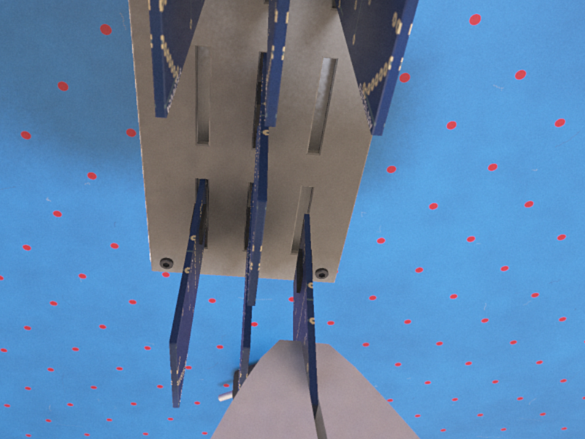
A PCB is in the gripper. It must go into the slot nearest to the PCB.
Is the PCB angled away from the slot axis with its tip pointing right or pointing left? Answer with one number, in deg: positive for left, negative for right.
-1
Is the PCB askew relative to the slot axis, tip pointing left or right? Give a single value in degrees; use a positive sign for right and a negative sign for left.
1
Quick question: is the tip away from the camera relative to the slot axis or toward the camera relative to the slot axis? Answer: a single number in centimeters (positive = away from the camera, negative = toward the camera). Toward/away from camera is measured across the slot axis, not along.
0.10
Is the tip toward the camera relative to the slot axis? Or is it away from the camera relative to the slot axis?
Away
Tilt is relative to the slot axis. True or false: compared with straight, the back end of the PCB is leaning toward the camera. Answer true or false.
true
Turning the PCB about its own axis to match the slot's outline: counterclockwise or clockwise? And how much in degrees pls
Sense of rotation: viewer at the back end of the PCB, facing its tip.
0°
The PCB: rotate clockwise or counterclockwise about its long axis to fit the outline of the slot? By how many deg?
0°
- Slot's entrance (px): (301, 222)
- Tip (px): (301, 250)
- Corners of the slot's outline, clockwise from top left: (302, 187), (312, 187), (300, 254), (290, 253)
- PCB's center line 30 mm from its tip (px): (302, 326)
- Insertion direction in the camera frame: [0.00, -0.62, 0.78]
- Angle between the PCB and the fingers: 19°
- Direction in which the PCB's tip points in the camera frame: [0.03, -0.53, 0.85]
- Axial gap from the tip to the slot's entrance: 1.10 cm
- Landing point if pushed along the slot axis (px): (299, 225)
